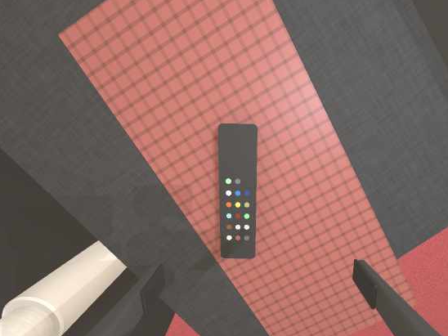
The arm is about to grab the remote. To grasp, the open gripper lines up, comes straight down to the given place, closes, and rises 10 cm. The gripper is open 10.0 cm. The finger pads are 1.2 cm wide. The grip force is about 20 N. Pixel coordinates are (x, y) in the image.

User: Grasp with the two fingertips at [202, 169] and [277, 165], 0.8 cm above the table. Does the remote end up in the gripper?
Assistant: Yes.
